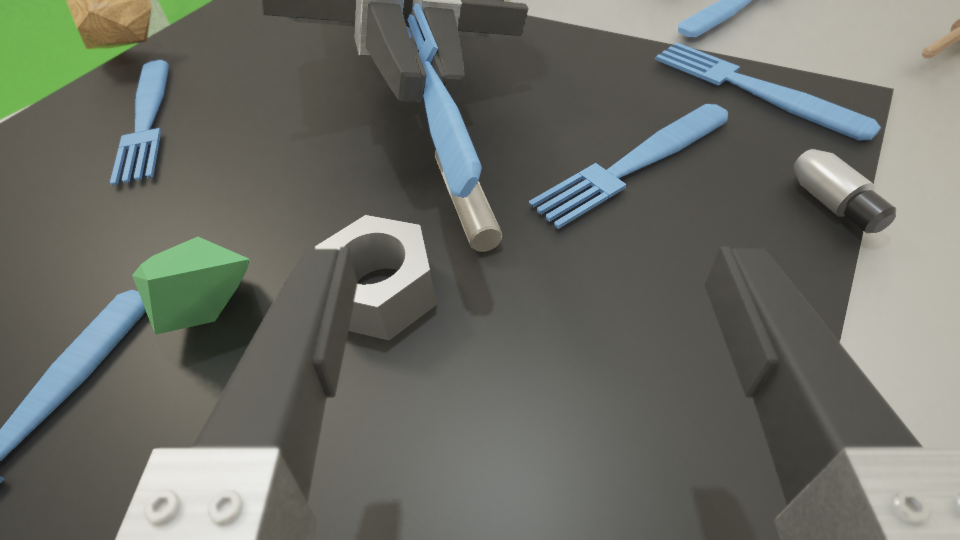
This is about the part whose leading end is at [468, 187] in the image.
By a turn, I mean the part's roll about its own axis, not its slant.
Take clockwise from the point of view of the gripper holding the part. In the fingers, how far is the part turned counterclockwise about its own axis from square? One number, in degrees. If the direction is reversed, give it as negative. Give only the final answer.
20
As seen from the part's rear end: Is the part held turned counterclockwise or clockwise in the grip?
counterclockwise
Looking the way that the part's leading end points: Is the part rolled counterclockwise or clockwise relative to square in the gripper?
counterclockwise
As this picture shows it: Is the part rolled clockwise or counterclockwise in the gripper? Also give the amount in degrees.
20° clockwise
